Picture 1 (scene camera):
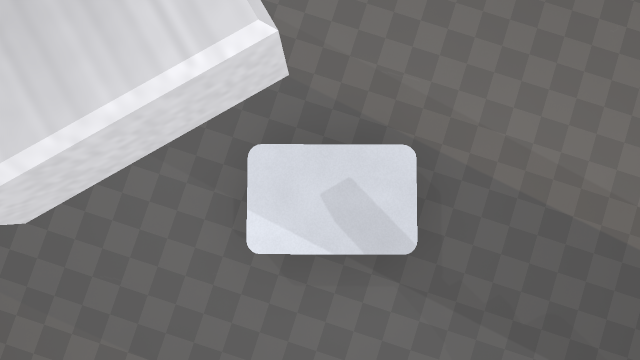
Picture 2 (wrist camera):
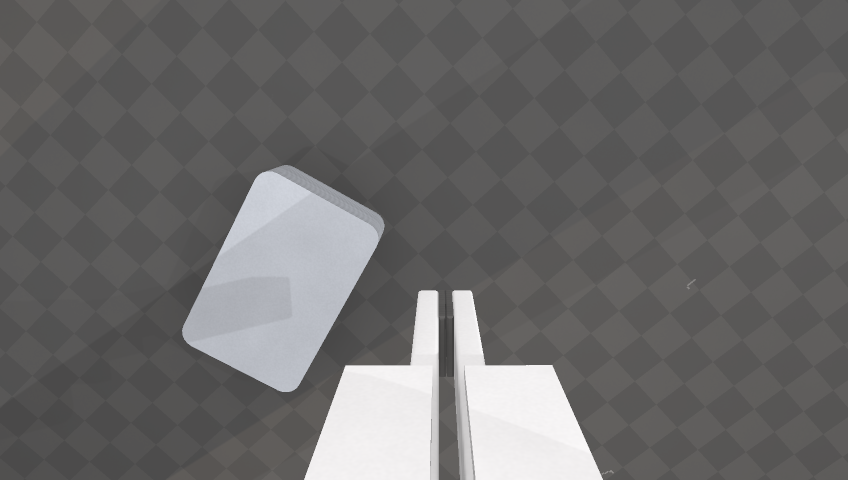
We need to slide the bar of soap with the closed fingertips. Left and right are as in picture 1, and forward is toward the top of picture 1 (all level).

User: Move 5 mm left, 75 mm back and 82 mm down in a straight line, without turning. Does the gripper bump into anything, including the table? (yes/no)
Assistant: yes
